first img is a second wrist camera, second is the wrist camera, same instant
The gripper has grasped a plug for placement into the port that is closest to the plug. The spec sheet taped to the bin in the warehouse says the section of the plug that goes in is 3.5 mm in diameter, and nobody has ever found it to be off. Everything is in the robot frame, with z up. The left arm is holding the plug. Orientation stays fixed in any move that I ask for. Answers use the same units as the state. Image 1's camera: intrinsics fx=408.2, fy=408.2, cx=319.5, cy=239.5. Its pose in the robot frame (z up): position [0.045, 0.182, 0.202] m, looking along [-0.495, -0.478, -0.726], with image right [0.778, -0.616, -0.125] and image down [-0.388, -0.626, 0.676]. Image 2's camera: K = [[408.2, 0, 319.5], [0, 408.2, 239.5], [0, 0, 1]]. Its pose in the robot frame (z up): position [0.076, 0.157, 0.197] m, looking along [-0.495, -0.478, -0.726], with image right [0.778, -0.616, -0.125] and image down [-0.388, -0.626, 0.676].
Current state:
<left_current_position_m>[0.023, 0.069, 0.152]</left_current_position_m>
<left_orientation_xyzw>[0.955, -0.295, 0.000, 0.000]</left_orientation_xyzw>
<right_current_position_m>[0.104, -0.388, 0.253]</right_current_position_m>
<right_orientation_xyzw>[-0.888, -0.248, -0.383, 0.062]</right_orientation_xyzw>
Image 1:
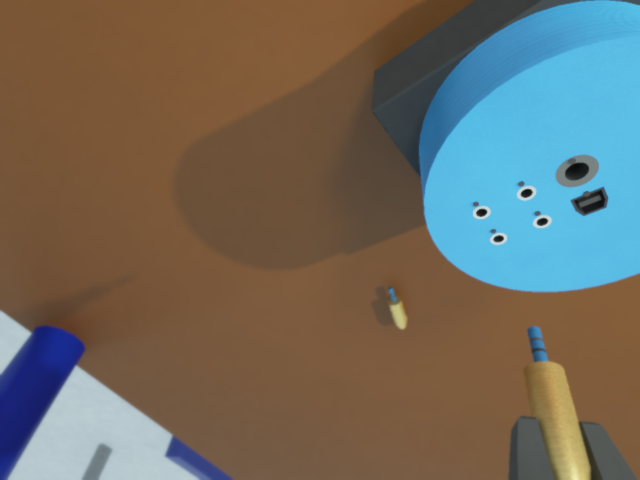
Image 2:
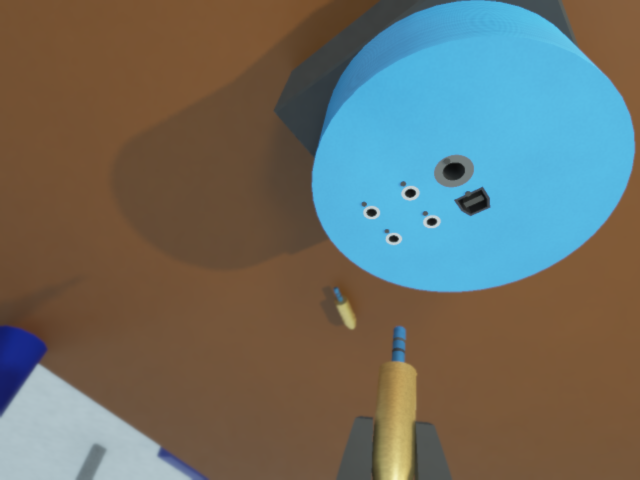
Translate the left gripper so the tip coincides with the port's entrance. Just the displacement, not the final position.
[-0.003, -0.002, -0.043]
